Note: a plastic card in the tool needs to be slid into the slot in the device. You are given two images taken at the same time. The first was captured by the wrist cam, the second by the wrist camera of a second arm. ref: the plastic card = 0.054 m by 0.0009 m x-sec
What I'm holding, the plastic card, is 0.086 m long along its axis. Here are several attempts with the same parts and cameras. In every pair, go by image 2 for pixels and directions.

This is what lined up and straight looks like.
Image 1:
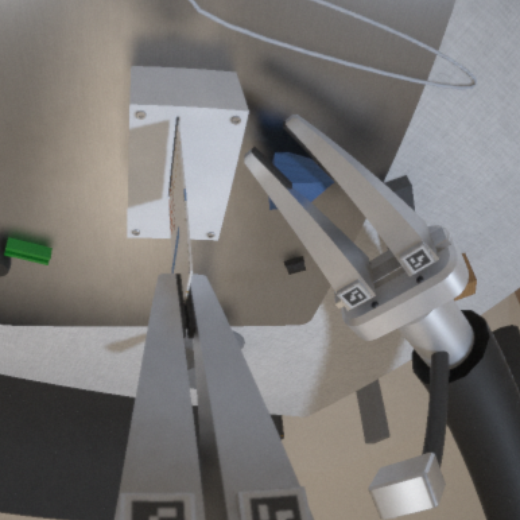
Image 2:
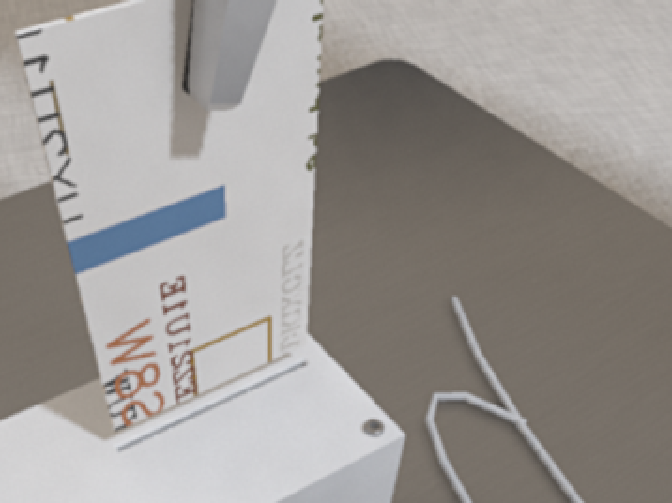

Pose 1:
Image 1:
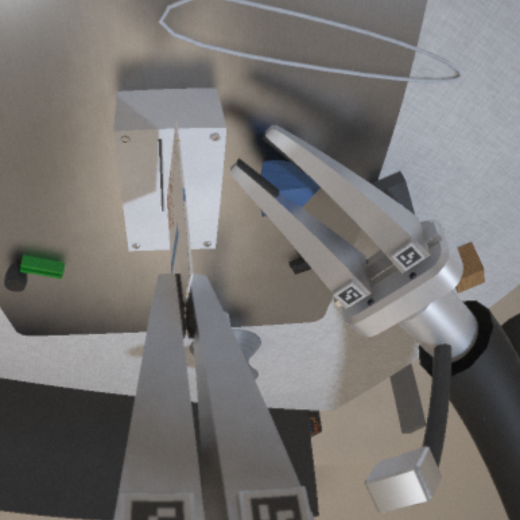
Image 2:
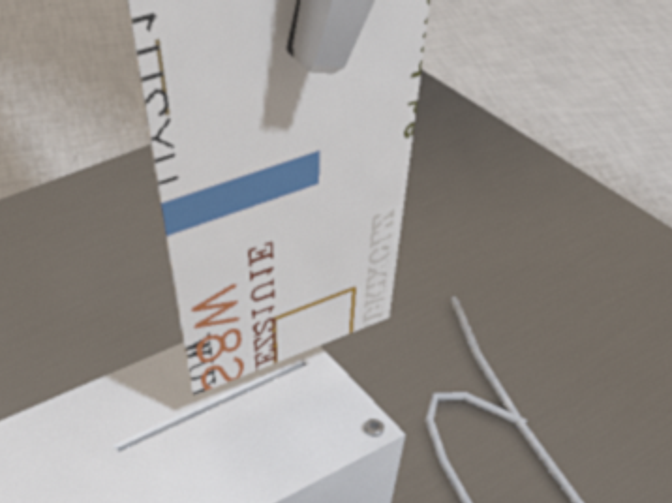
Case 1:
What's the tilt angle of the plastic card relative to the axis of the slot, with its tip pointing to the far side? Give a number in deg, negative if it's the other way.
2
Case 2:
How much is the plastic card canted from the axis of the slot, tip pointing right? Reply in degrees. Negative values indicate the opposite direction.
2
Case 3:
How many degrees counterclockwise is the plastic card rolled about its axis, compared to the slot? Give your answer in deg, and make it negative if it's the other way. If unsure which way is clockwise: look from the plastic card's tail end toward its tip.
-5
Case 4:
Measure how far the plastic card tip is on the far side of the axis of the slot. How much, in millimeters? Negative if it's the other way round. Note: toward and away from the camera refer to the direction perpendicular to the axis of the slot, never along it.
5.5
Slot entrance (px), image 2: (215, 402)
